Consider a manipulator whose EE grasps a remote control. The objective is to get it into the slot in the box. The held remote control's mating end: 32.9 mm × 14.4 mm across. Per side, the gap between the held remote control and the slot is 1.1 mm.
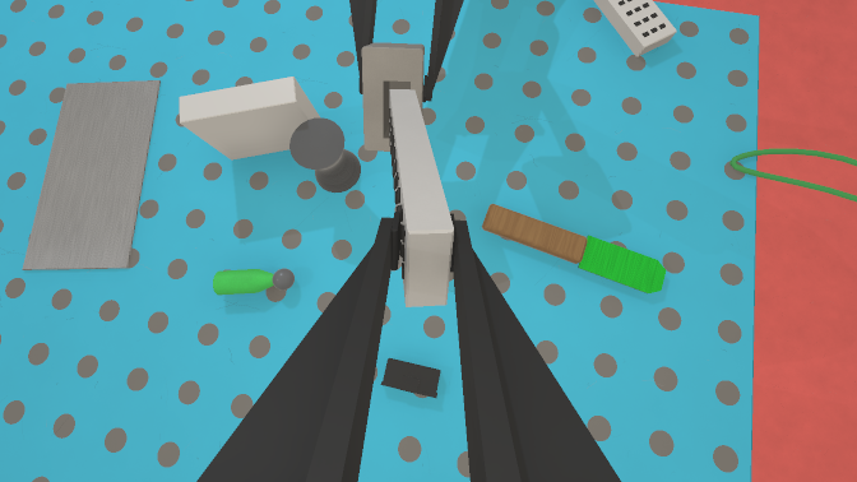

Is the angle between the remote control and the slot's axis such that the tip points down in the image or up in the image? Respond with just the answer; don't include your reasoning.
up

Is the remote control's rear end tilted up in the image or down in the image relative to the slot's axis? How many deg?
10° down

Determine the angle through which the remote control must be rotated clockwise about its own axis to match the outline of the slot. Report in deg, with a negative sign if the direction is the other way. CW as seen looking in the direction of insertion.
0

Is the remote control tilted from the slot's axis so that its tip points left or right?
left

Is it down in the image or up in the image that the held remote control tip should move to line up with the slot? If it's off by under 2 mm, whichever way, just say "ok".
ok

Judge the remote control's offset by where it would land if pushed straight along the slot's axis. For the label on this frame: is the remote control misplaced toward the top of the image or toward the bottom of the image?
Bottom

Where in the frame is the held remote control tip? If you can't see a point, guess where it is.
[401, 116]

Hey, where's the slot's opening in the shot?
[396, 110]

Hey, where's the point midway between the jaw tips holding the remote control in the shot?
[423, 231]

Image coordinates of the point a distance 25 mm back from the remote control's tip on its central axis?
[404, 133]

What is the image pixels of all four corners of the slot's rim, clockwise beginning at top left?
[383, 80], [410, 81], [409, 139], [383, 138]

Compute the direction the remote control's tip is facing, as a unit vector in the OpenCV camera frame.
[-0.11, -0.54, 0.83]

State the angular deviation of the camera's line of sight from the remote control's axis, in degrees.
22

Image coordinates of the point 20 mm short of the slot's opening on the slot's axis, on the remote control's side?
[394, 117]

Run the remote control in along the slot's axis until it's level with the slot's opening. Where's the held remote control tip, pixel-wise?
[403, 112]

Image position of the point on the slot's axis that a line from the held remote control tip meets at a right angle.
[395, 114]
